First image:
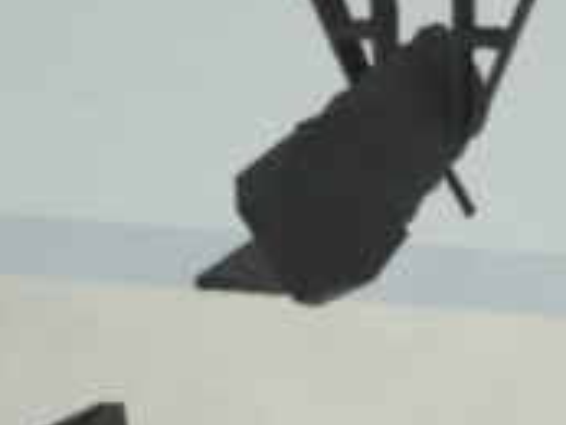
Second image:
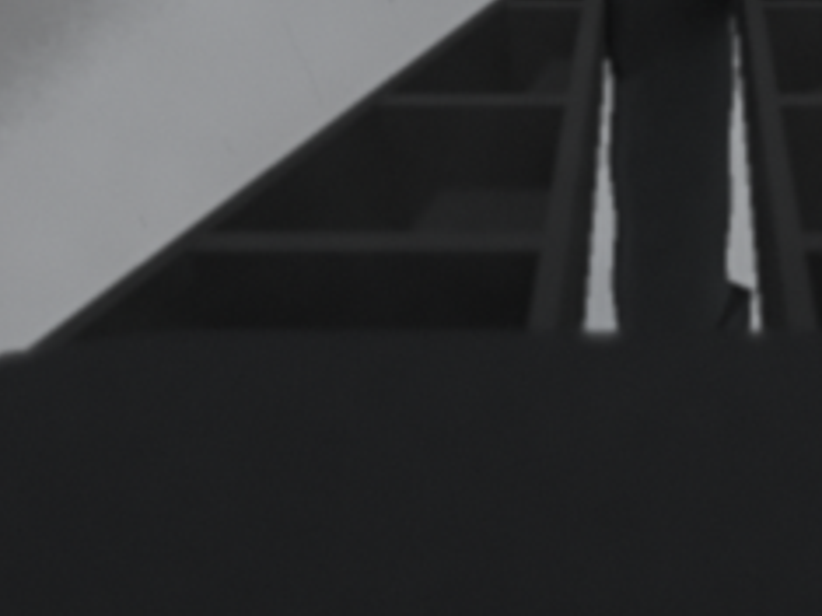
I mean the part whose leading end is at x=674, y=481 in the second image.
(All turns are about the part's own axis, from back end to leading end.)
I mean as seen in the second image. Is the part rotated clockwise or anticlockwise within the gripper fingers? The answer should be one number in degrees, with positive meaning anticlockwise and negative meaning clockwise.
-30
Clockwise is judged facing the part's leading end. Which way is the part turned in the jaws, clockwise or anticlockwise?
anticlockwise
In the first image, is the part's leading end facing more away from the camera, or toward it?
toward
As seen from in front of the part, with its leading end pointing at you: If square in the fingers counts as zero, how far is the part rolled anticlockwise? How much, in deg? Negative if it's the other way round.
30
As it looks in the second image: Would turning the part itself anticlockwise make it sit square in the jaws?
yes
